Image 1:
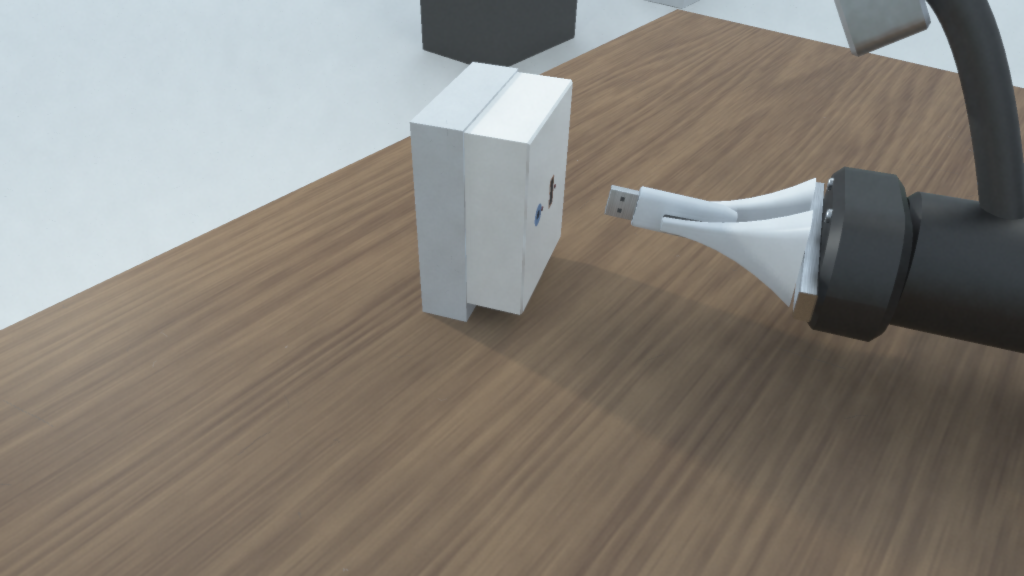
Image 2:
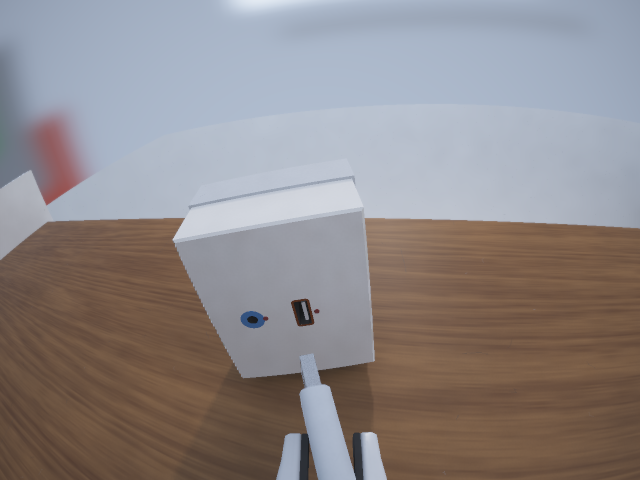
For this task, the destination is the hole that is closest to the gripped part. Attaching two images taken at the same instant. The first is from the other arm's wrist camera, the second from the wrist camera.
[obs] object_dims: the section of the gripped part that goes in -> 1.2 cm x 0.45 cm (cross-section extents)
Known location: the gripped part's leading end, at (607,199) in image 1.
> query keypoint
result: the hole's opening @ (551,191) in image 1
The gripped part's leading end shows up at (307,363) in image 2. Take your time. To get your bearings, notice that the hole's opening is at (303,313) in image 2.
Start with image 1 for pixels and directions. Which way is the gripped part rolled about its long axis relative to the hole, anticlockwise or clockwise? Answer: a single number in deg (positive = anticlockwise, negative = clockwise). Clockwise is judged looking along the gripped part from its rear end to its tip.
-7
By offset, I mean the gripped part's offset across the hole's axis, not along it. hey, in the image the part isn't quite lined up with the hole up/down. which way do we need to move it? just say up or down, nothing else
down
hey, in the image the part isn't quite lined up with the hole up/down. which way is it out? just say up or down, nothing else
up
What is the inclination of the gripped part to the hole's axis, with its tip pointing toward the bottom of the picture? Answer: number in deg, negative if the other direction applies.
-2
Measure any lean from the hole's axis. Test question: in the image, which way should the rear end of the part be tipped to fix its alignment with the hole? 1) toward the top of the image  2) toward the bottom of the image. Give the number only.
1
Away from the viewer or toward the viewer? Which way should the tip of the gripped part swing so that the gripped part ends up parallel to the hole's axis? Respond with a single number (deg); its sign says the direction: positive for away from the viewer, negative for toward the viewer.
10
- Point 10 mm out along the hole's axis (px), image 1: (573,196)
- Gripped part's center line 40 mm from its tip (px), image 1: (702,220)
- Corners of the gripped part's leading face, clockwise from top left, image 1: (611,184), (611,188), (604,214), (604,210)
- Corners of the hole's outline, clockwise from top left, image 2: (293,302), (306,300), (312,323), (299,324)
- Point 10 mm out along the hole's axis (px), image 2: (303,332)
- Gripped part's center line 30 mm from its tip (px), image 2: (328,451)
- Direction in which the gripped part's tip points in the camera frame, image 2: [-0.22, -0.61, 0.76]
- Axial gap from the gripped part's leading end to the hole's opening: 24.4 mm
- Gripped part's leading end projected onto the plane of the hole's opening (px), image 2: (304,311)
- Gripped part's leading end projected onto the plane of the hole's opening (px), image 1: (551,189)
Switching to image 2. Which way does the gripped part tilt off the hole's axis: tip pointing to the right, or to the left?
Left
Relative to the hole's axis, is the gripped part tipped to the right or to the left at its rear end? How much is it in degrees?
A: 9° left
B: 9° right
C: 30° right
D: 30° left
B
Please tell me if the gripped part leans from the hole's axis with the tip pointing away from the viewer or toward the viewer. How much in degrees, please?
Toward, 6°
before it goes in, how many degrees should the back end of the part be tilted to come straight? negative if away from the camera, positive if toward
+6°
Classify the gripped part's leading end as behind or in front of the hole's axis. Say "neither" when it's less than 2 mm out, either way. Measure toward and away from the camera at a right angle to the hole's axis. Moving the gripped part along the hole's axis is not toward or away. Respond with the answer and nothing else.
neither
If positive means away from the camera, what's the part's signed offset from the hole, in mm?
-0.9 mm
